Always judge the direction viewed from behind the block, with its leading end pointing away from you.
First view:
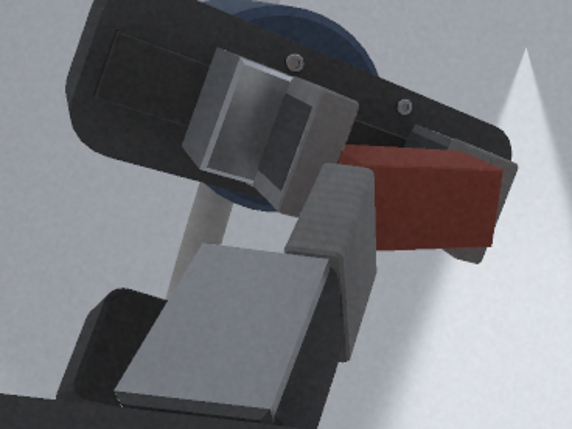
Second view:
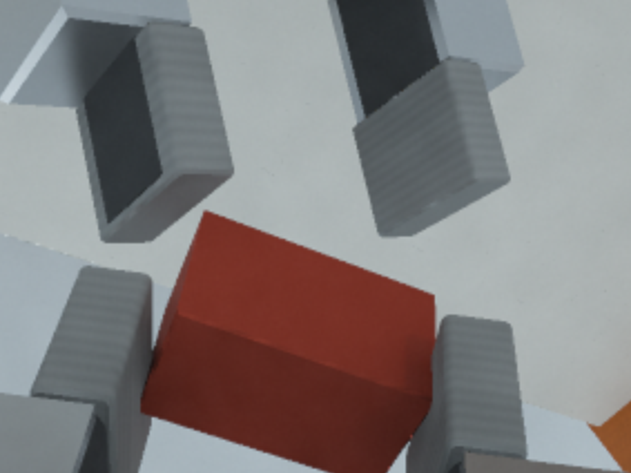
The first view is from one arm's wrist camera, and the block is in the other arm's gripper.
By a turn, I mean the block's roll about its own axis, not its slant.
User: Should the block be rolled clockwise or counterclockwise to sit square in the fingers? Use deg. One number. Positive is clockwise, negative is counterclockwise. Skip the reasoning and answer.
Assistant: -15
